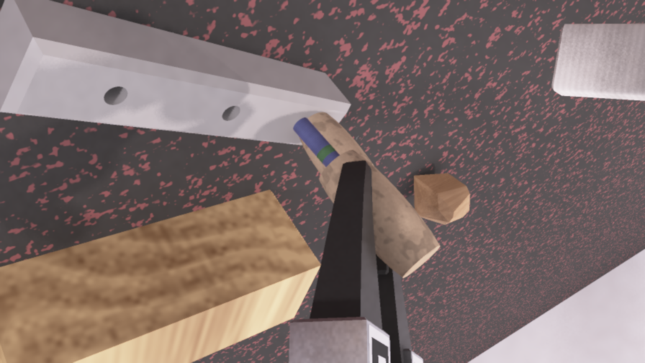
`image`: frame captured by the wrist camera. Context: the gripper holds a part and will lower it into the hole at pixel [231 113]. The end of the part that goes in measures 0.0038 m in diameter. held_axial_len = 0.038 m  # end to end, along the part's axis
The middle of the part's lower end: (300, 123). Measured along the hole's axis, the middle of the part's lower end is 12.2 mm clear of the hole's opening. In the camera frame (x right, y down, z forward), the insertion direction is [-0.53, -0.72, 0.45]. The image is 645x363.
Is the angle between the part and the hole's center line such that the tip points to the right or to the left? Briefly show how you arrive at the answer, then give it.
Tip at (300, 123)
30 mm back along its center line: (394, 231)
If it were straight, that would be at (381, 232)
The difference has a component of 12.3 px to the right
At about 5.26 px/mm, that's 12.3 / 5.26 = 2.3 mm
Its tail end leans asin(2.3 / 30) = 4° that way, so its tip points to the left
=> left

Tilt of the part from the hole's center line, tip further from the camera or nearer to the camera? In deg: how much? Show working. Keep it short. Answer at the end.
If it were straight, the part would be seen about 57° from end-on
It's seen about 67° from end-on
Its tail end leans 67 - 57 = 10° further from the camera, so its tip points nearer to the camera
=> nearer, 10°
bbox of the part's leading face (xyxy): [292, 117, 307, 130]
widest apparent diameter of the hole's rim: 20 px
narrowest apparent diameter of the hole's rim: 12 px
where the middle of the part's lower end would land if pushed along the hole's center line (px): (271, 86)
